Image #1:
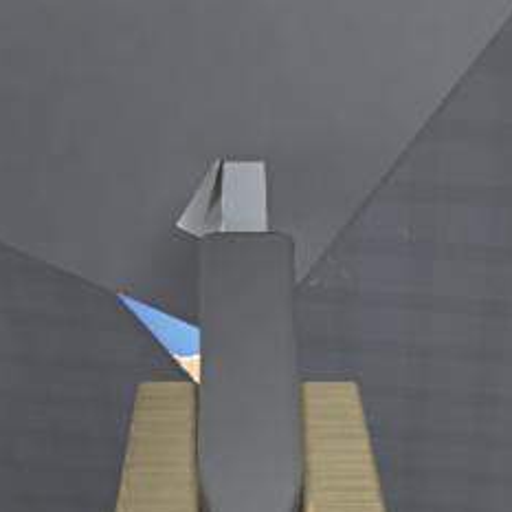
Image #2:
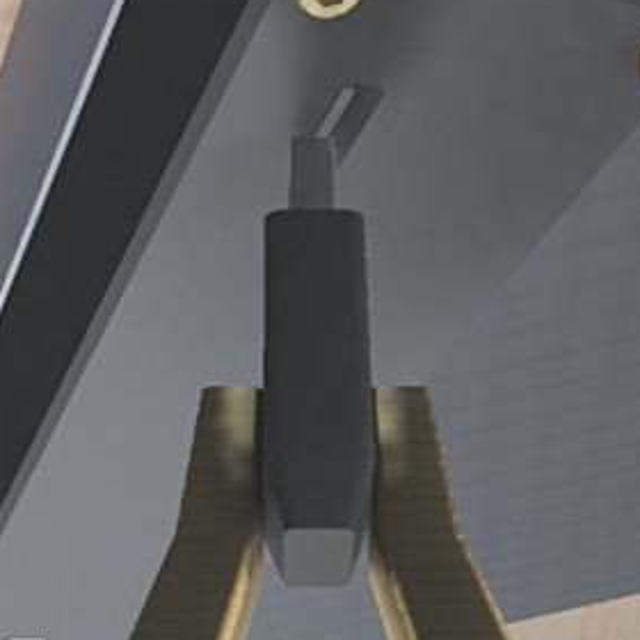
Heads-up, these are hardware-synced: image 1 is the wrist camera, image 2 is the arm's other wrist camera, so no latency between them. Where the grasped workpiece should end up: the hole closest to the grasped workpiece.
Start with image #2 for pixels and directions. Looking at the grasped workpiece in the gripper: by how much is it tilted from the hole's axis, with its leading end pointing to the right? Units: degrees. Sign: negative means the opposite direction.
+10
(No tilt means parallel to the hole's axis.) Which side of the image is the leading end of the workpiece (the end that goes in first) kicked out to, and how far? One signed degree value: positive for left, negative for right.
-10°
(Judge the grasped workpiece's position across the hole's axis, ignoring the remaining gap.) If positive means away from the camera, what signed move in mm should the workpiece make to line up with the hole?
-2.9 mm
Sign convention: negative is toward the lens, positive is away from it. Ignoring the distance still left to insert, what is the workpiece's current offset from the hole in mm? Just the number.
2.9
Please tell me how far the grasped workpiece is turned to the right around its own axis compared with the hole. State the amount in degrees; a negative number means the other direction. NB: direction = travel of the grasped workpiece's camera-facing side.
-23
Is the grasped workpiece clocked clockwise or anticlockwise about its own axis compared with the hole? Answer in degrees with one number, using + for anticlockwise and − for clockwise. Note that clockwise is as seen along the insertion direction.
+23
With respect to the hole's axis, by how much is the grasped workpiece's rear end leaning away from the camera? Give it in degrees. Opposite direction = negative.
-5
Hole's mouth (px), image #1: (216, 202)
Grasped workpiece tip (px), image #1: (242, 198)
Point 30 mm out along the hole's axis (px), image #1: (160, 409)
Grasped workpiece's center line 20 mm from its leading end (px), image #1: (245, 344)
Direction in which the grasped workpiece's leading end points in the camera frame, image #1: [0.00, -0.87, 0.50]
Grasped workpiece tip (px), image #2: (310, 176)
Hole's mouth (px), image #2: (339, 129)
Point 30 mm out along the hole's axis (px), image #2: (408, 367)
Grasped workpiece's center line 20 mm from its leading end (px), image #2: (313, 328)
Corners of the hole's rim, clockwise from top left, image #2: (343, 81), (388, 89), (335, 172), (292, 167)
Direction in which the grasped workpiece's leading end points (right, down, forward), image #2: [0.00, -0.87, 0.50]
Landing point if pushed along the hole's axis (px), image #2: (305, 158)
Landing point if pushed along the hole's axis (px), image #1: (246, 182)
